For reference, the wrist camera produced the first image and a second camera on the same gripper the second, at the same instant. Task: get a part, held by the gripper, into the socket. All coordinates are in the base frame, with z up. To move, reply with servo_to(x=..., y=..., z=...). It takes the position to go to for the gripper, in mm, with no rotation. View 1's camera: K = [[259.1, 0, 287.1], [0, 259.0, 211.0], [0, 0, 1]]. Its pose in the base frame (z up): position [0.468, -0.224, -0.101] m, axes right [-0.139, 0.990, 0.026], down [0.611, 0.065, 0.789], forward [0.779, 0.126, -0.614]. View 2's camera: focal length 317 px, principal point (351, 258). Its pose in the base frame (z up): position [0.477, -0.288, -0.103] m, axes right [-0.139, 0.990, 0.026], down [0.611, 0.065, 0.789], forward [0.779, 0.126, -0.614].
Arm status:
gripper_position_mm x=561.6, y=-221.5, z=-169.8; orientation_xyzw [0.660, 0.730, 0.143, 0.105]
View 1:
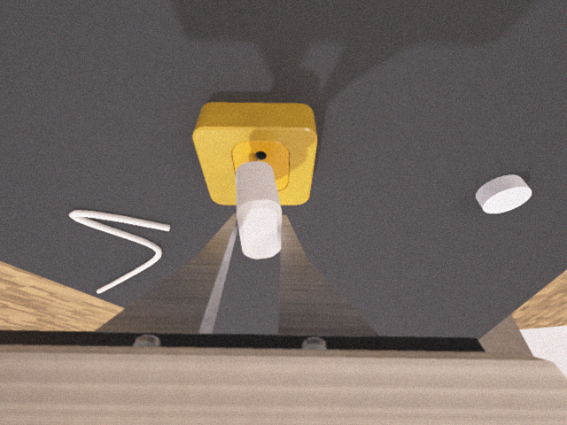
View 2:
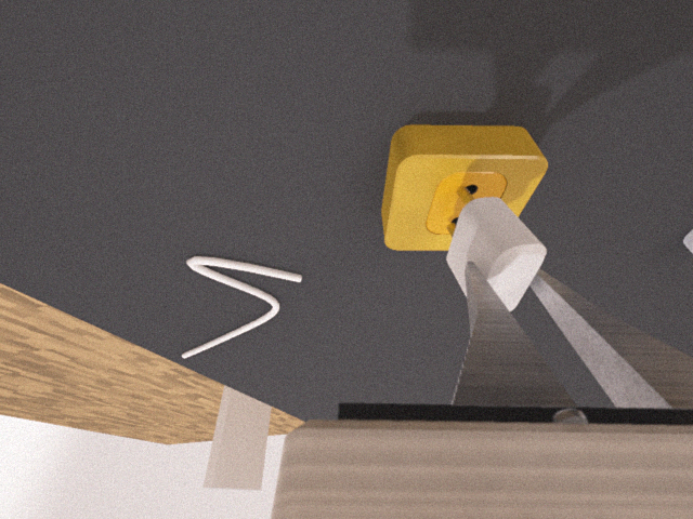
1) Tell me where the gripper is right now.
x=561.6, y=-221.5, z=-169.8
